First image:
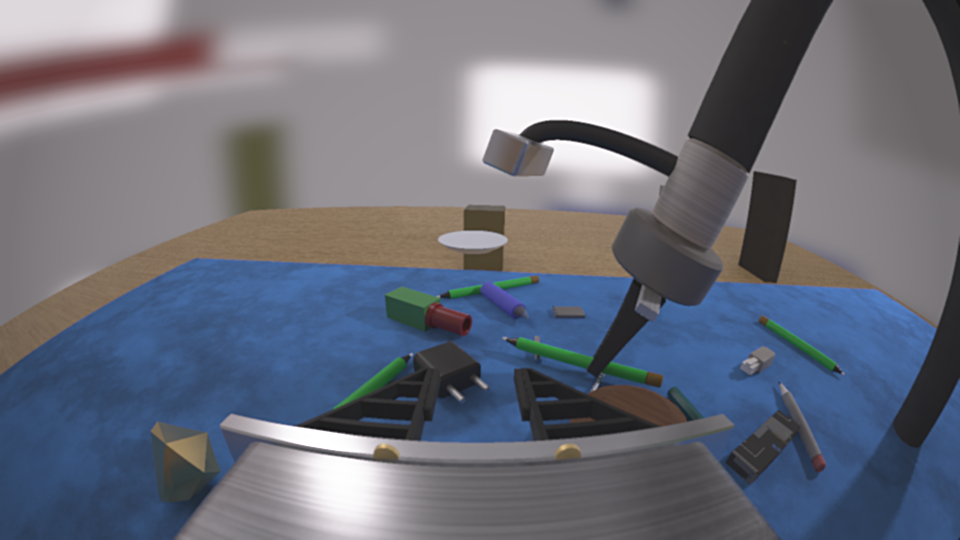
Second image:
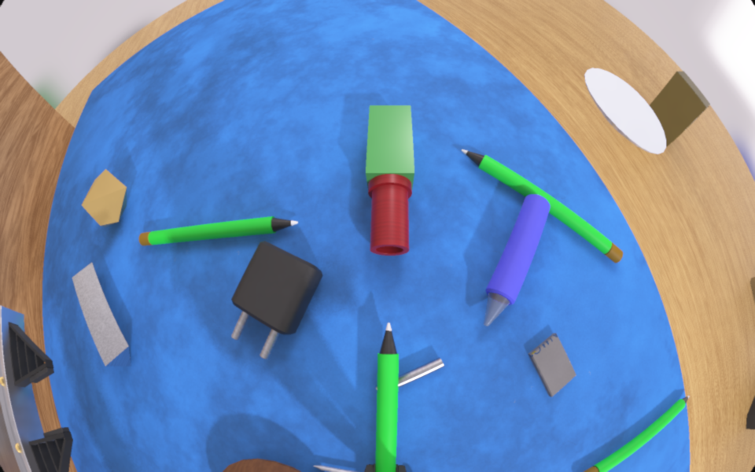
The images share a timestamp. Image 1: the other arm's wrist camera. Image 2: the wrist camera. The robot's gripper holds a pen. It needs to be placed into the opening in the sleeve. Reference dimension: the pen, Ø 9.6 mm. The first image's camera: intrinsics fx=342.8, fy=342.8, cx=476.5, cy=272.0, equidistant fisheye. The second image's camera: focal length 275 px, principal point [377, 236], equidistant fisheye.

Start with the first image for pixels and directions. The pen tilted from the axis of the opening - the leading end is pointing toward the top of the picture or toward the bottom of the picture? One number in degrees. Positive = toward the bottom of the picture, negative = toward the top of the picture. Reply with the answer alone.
0
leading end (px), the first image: [502, 338]
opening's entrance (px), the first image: [466, 325]
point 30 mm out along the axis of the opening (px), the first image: [497, 335]
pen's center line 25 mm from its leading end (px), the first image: [531, 346]
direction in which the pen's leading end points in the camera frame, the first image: [-0.86, -0.19, 0.48]
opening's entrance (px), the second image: [389, 250]
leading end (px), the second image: [388, 322]
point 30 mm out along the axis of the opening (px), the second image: [388, 313]
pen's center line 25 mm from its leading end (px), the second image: [387, 376]
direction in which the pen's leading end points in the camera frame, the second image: [0.02, -0.94, 0.33]
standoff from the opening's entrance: 3.4 cm
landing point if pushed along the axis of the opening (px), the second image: [389, 251]
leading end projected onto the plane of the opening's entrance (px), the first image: [466, 326]
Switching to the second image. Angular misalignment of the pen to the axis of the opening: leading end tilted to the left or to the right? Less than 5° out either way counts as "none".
none
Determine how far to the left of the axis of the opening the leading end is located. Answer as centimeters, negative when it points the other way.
0.0
